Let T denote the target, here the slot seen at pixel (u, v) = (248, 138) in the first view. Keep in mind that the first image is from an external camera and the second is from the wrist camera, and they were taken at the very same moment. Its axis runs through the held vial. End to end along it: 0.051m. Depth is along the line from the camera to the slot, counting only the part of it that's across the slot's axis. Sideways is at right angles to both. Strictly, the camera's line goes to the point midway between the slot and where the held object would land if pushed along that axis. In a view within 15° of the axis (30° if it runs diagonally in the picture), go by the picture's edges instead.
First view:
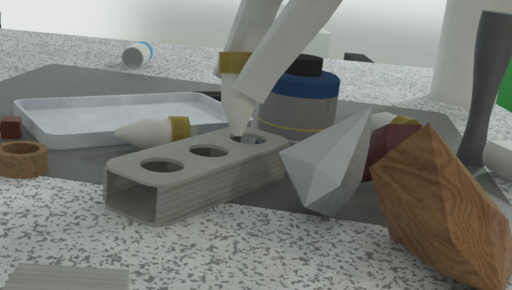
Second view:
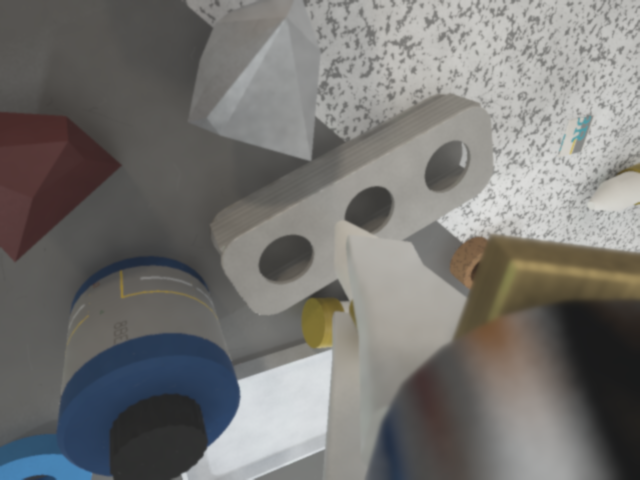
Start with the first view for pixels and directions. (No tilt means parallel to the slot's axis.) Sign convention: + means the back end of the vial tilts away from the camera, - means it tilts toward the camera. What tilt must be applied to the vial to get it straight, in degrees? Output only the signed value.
-10.7
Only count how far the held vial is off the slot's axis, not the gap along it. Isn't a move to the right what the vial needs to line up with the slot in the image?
Yes
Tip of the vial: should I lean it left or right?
Left.
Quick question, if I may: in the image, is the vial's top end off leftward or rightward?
It is off 4.1° leftward.
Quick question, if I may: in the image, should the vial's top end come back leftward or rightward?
It should come back 4.1° rightward.
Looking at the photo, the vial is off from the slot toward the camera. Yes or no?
Yes
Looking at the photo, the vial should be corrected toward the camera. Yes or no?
No
